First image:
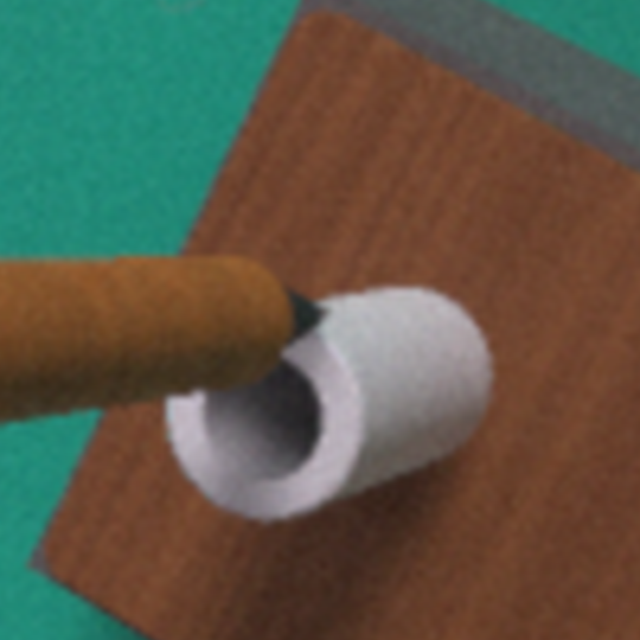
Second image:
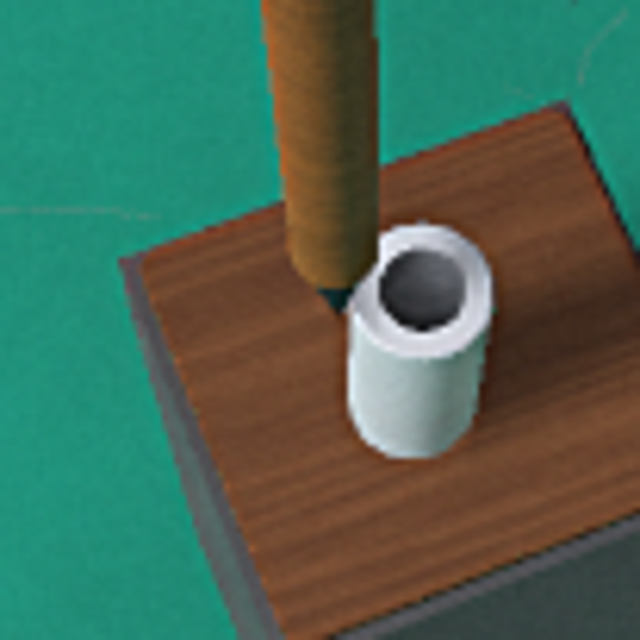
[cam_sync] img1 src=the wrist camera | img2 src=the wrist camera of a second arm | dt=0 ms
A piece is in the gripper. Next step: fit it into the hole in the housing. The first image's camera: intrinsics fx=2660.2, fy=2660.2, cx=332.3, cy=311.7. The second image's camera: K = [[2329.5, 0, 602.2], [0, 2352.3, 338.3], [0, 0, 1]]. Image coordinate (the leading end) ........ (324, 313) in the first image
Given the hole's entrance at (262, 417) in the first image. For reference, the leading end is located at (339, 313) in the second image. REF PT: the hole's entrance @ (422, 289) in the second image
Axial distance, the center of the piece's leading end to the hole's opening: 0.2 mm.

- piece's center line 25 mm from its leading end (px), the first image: (217, 322)
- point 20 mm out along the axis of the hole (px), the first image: (173, 443)
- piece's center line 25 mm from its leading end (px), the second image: (334, 239)
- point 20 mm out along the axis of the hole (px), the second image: (428, 226)
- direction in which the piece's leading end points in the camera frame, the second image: [-0.08, 0.32, 0.94]
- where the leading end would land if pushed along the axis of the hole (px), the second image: (339, 313)
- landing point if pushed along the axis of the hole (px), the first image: (325, 313)
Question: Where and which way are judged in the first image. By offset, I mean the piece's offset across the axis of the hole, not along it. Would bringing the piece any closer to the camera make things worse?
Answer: Yes
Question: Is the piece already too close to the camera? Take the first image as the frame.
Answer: Yes
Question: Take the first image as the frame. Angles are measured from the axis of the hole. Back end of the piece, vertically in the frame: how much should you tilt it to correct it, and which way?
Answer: 2°, down
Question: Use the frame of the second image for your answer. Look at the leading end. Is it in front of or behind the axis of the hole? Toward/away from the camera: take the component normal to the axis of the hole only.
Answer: in front
